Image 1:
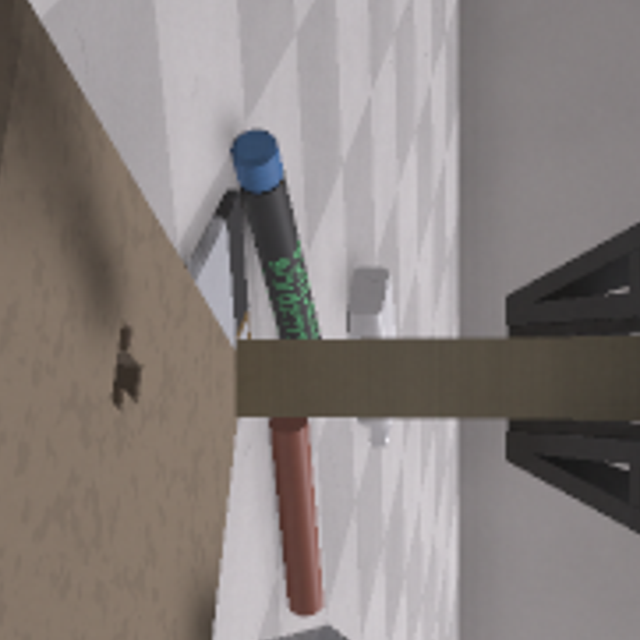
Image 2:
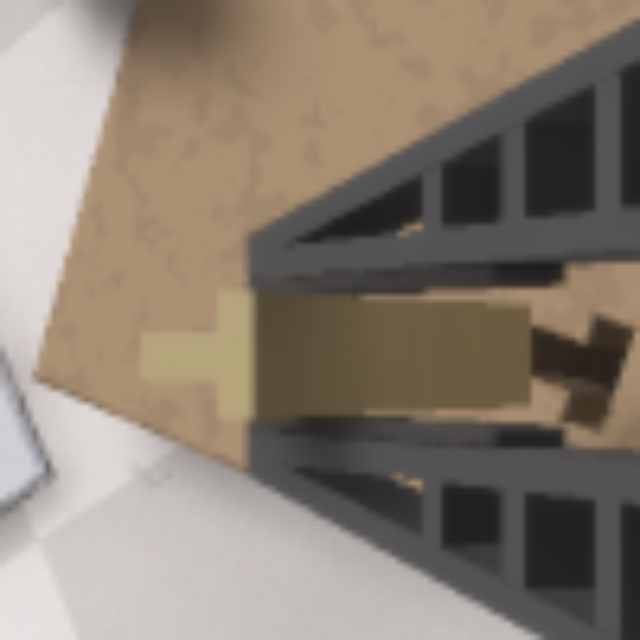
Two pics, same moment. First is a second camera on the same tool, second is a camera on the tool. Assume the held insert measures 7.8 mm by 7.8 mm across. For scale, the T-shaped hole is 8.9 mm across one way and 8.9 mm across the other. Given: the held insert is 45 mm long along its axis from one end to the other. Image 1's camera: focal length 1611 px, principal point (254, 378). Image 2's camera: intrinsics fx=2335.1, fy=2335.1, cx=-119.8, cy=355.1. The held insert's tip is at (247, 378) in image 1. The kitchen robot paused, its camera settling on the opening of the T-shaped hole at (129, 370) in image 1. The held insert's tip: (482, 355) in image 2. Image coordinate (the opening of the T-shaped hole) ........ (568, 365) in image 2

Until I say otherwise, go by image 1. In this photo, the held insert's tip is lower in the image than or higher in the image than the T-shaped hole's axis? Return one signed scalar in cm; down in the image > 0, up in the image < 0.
0.02
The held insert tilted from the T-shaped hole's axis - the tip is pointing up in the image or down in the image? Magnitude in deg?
3° down
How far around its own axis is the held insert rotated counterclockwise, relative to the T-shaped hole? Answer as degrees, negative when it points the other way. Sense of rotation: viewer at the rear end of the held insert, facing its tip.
18
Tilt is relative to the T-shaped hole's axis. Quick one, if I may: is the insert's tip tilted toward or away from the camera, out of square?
Away
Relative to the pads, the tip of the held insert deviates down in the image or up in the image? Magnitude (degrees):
0°
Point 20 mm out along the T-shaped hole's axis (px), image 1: (319, 380)
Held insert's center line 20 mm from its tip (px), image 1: (438, 378)
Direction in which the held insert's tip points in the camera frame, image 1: [-0.94, 0.00, 0.33]
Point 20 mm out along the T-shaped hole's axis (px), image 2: (438, 353)
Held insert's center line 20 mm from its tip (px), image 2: (370, 355)
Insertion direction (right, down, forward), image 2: [0.69, 0.05, 0.72]
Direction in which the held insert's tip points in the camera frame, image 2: [0.60, 0.00, 0.80]
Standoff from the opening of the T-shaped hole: 1.24 cm
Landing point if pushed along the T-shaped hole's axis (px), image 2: (560, 362)
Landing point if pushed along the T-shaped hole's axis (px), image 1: (130, 372)
